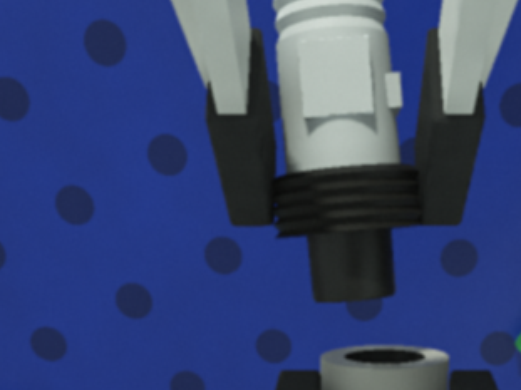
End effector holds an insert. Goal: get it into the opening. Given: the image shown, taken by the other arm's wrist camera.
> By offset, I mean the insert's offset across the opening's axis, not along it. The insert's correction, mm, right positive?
6.3 mm
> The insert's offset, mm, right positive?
-6.3 mm
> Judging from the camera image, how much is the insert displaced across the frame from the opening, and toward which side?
6.3 mm toward the left
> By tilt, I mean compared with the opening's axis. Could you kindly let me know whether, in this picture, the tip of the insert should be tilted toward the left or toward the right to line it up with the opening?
The tip should be tilted toward the left.
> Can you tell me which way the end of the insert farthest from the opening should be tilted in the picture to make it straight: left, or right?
Right
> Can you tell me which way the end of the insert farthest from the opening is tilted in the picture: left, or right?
Left
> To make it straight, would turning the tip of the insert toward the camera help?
No
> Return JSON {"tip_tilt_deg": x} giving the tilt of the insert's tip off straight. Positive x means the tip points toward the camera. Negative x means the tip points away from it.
{"tip_tilt_deg": 2}
